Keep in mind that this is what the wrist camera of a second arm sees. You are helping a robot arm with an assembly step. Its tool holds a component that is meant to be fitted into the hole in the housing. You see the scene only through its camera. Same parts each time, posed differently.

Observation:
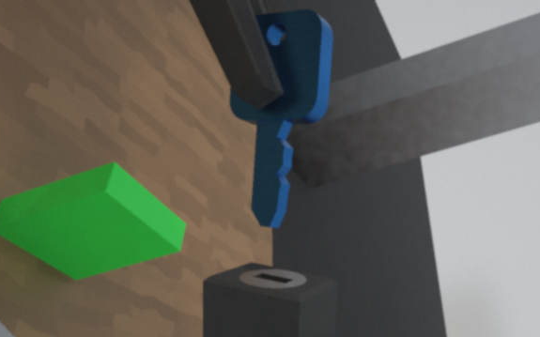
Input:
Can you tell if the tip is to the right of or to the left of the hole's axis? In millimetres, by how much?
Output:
Left, 1.1 mm

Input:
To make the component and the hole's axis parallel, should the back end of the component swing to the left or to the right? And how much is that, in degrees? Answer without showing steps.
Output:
Left, 1.9°

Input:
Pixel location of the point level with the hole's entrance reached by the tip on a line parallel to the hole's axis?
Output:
(267, 282)

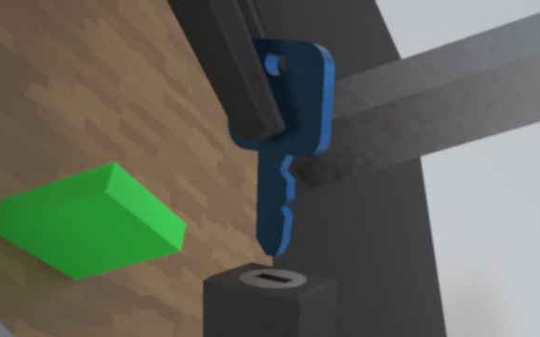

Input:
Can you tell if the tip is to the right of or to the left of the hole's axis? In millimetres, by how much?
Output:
0.0 mm

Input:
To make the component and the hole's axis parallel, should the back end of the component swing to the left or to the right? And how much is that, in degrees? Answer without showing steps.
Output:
0.0°

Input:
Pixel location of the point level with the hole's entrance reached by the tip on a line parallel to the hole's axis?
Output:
(273, 278)
